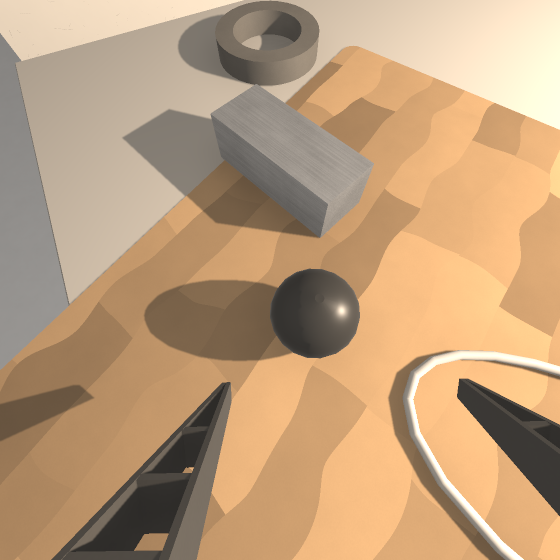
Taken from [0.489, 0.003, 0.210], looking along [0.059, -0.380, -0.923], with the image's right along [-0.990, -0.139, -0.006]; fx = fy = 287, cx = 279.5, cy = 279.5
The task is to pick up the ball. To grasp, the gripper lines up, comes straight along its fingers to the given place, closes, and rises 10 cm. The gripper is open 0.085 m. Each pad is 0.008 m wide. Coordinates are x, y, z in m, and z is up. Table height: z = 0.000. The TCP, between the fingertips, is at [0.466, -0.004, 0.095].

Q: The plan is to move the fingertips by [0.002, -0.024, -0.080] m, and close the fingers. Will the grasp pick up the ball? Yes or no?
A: No

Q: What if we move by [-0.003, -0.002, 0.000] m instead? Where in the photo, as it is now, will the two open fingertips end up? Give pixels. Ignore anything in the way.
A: [239, 386] and [464, 382]

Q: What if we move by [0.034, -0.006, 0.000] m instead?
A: [147, 362] and [365, 358]

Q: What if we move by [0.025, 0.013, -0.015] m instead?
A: [171, 416] and [377, 412]

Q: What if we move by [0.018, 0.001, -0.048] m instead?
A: [213, 390] and [372, 387]

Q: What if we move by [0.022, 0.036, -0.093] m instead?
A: [209, 450] and [344, 448]

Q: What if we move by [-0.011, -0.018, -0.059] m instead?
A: [272, 363] and [417, 361]

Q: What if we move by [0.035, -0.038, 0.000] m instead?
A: [169, 285] and [365, 282]

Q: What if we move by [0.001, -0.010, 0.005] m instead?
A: [231, 361] and [458, 358]
